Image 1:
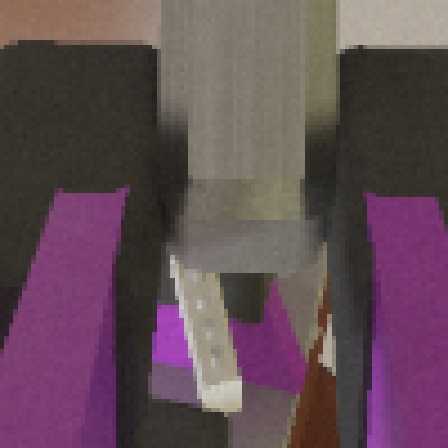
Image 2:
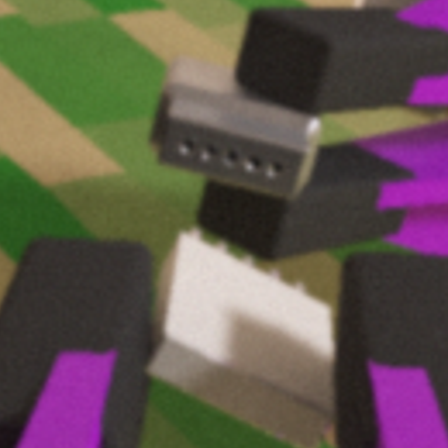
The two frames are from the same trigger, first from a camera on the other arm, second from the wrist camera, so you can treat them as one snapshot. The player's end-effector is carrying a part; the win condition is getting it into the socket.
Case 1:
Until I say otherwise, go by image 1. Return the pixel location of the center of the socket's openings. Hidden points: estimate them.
(246, 146)
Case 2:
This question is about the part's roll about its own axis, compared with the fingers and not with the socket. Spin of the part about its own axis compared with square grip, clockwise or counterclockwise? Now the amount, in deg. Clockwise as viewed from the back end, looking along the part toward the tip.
26° clockwise
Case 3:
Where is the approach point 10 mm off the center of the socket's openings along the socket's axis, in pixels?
(246, 184)
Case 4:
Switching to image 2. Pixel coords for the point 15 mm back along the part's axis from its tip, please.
(243, 328)
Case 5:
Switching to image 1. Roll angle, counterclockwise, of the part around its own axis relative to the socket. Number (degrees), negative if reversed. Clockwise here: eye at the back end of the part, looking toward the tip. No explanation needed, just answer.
-14
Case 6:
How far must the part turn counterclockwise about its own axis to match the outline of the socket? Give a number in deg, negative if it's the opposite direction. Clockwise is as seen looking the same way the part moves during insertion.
14
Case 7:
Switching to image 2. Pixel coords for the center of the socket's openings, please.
(232, 157)
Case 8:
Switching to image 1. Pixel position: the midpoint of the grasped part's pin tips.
(202, 293)
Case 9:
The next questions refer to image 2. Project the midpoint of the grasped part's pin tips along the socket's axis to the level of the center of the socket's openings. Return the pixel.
(253, 130)
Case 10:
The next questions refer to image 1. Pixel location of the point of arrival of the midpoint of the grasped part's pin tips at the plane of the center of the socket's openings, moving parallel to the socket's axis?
(190, 167)
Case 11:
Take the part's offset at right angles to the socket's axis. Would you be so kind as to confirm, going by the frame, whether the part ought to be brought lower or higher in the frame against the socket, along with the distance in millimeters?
Higher, 1.3 mm
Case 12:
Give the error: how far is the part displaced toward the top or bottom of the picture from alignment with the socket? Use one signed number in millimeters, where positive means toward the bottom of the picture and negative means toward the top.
+1.3 mm
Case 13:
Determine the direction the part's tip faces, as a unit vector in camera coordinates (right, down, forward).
[-0.01, -0.21, -0.98]
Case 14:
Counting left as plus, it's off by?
3.5 mm
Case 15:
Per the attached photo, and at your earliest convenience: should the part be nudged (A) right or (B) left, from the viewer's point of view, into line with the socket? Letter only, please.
A
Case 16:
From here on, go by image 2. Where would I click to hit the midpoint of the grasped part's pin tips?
(246, 262)
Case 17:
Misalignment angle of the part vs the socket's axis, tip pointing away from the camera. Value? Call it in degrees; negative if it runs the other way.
0
